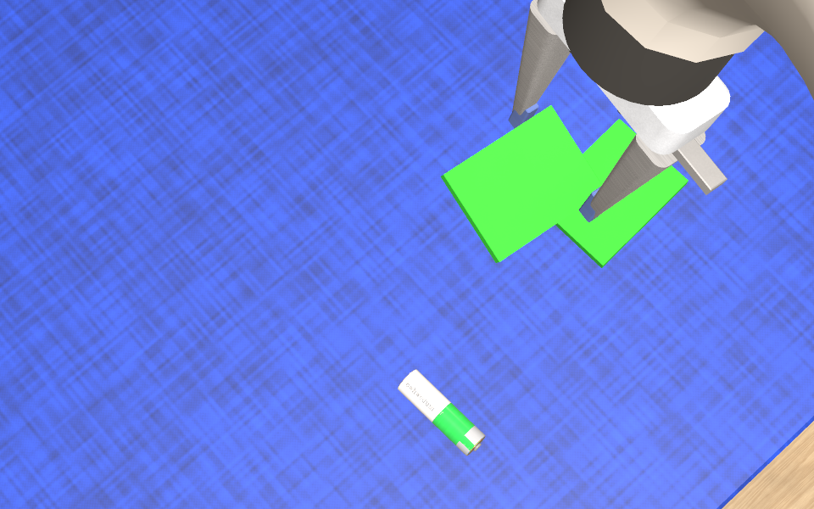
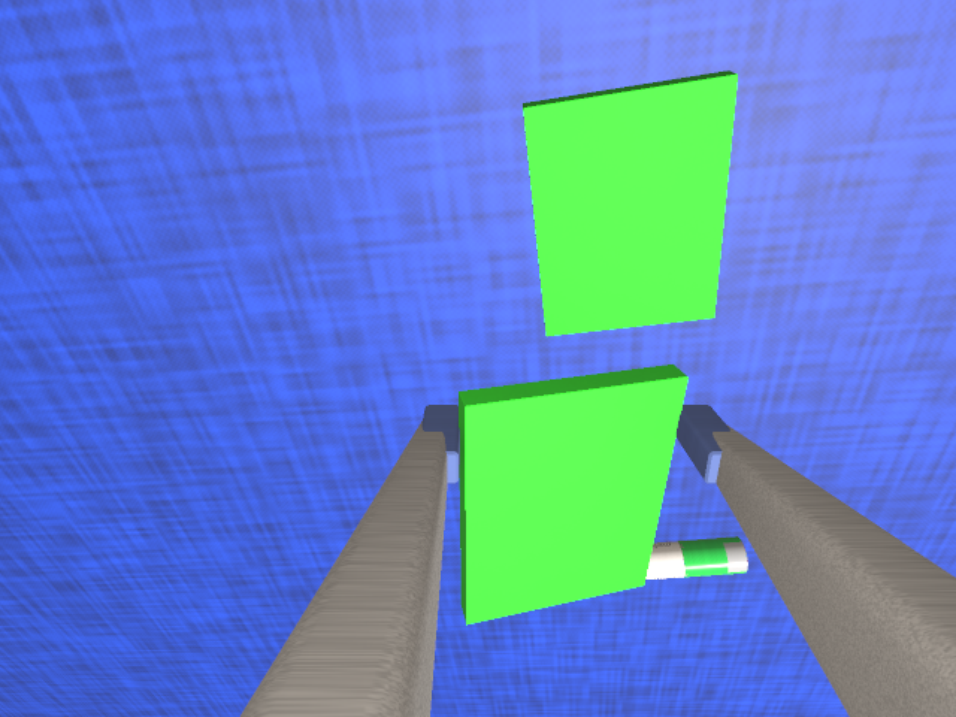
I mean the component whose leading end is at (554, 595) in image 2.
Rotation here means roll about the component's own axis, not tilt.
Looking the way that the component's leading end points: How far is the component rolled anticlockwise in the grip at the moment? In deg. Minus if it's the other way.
14.2
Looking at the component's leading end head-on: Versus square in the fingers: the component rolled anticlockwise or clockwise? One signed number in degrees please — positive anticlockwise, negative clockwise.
-14.2
